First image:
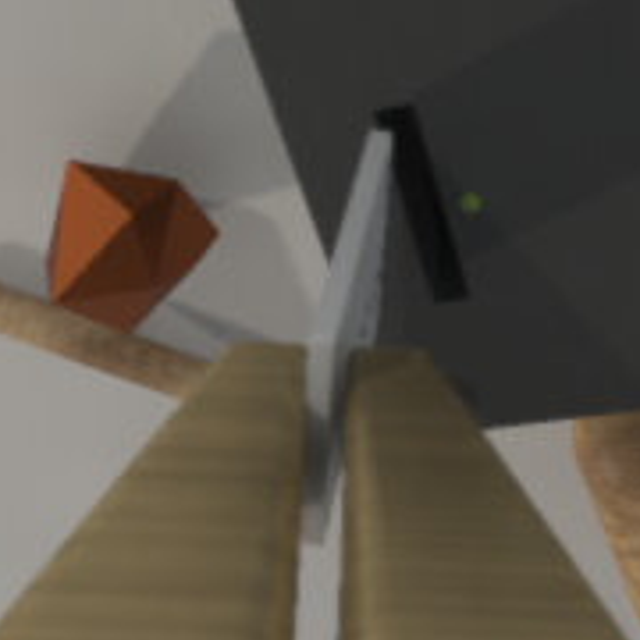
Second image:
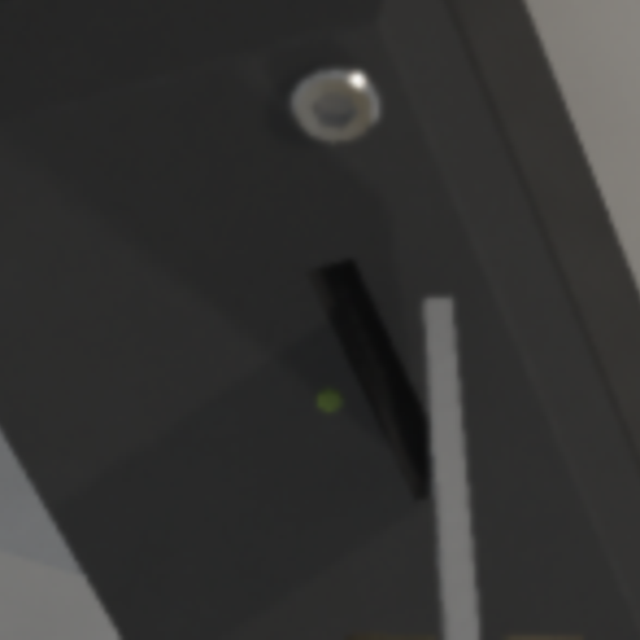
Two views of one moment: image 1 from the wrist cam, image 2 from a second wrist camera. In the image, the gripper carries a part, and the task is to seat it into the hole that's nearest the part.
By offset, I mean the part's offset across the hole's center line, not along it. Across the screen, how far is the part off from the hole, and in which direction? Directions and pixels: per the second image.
4.7 mm to the right

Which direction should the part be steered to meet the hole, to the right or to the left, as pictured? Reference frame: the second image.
It should be steered to the left.

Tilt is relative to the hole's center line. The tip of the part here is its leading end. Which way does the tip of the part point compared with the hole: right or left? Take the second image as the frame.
Left

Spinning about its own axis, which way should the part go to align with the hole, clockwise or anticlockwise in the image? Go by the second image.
It should go anticlockwise.

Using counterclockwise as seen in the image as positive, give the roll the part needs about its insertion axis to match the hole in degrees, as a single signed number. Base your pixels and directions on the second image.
17.4

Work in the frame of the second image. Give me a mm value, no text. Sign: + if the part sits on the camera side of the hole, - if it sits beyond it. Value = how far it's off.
1.2

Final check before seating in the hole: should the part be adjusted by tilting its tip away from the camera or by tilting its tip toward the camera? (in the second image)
It should be adjusted by tilting its tip 3.9° away from the camera.
